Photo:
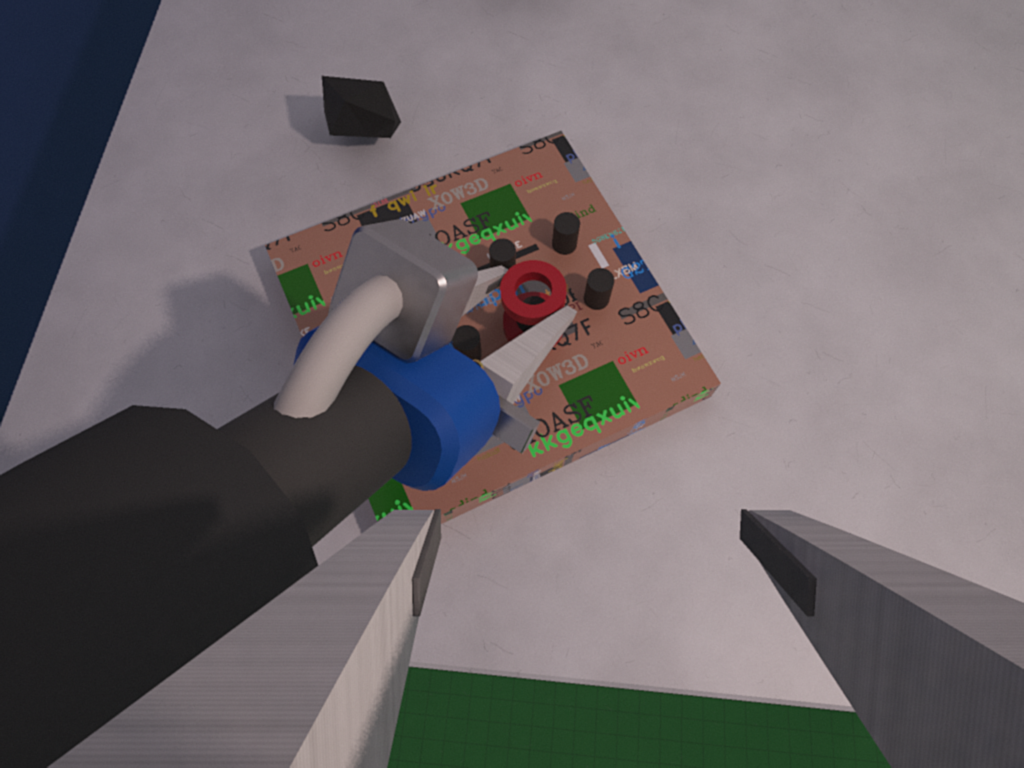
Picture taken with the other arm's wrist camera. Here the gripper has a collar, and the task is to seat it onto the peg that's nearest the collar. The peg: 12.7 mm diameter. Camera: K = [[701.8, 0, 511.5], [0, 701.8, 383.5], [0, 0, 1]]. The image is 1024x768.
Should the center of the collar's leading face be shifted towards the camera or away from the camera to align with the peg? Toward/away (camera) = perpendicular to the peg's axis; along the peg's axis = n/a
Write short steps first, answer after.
Lower end at (533, 296), peg at (534, 308)
Gap along the axis ≈ 5.2 mm
Pushed straight on, it lands at (532, 302)
Its miss has a component of 6.1 px away from the camera
Scale that way ≈ 1.95 px/mm
Offset = 6.1 / 1.95 = 3.1 mm
Final answer: Towards

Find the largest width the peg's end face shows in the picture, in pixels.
28 px

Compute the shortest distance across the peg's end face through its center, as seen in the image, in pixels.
25 px

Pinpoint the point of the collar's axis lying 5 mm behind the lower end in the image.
(533, 290)

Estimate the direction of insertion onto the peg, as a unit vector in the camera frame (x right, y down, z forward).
[0.00, 0.37, 0.93]

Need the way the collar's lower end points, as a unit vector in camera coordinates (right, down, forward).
[0.02, 0.39, 0.92]

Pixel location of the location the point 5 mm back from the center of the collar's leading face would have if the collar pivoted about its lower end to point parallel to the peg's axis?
(533, 291)
